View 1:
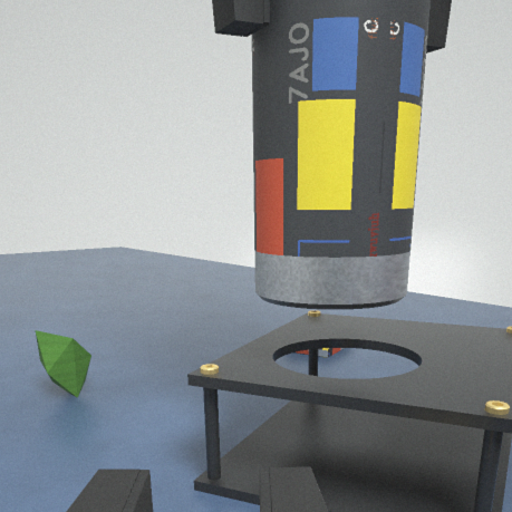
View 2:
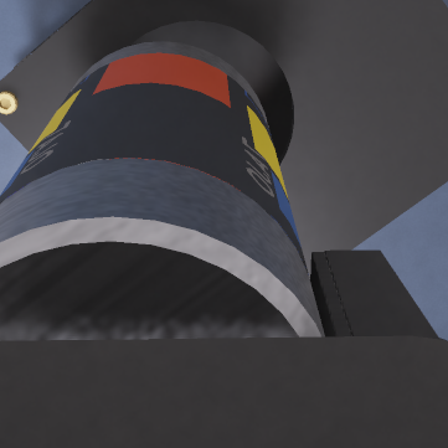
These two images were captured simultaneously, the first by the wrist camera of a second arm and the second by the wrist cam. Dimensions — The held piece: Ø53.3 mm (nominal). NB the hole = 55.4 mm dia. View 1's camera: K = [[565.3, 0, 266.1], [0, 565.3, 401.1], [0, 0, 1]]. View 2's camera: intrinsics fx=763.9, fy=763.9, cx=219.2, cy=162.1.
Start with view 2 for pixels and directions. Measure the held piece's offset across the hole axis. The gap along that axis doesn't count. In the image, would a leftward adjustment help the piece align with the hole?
No

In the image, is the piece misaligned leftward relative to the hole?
Yes
